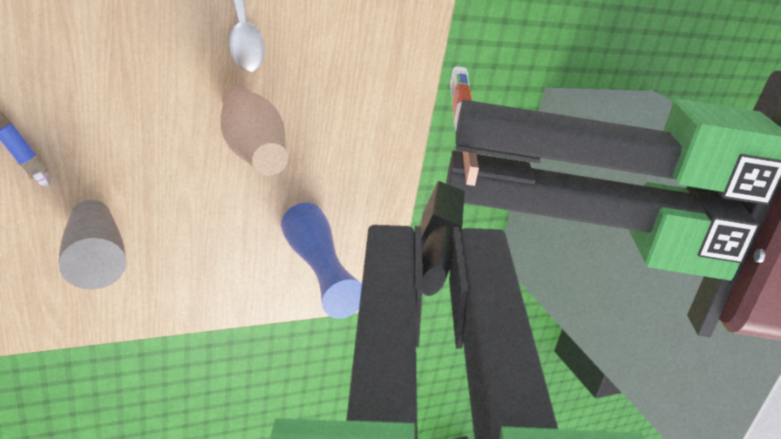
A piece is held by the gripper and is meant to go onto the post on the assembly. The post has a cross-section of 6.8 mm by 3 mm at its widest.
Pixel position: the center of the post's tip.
(472, 176)
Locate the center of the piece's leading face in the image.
(443, 202)
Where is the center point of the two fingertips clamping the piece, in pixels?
(435, 253)
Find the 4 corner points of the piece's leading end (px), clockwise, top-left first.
(438, 179), (465, 191), (448, 224), (422, 214)
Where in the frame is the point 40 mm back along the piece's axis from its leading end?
(434, 268)
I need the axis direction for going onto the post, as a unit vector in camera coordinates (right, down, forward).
[0.05, -0.47, 0.88]
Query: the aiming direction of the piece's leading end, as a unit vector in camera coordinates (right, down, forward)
[0.13, -0.45, 0.88]
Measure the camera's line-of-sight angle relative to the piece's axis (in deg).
26°
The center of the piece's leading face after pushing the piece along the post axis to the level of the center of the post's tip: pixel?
(442, 172)
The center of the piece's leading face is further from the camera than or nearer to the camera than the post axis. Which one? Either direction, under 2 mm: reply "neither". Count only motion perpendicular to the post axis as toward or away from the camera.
Nearer
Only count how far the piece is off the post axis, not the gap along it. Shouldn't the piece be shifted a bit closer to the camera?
No
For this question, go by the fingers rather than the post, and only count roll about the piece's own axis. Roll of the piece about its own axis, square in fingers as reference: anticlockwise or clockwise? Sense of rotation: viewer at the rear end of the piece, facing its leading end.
Clockwise
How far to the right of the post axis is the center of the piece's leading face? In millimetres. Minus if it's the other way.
-10.3
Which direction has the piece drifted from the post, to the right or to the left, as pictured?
It has drifted to the left.
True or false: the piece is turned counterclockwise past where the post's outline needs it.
False
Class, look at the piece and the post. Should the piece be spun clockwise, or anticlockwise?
anticlockwise
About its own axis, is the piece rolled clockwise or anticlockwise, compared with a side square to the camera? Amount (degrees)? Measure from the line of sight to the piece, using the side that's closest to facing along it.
Clockwise, 16°
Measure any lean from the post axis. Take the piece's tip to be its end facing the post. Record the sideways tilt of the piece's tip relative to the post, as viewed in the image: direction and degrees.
Right, 4°
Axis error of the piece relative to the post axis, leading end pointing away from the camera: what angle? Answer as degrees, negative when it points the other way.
1
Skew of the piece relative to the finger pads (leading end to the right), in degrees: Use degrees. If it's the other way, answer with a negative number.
6
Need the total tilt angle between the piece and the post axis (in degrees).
4°
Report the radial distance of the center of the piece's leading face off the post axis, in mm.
10.6 mm
